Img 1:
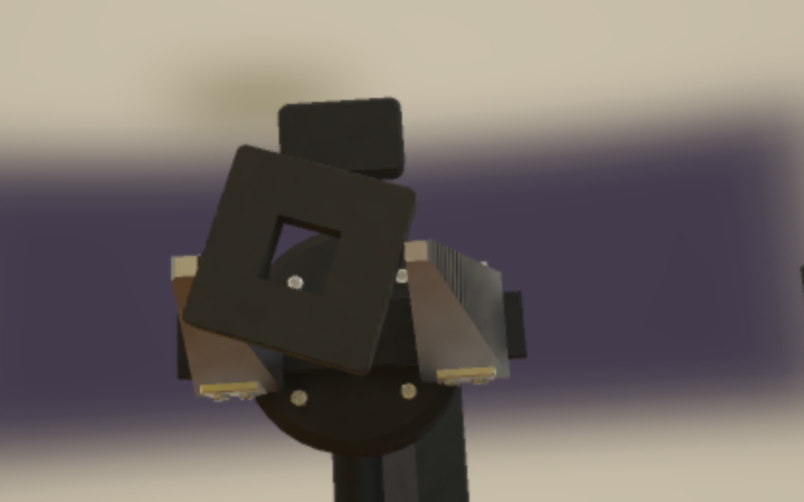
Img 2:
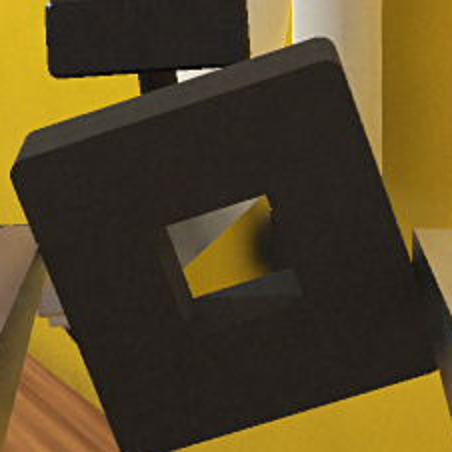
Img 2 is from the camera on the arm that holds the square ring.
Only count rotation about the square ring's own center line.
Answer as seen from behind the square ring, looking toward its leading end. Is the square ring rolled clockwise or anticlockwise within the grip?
Anticlockwise
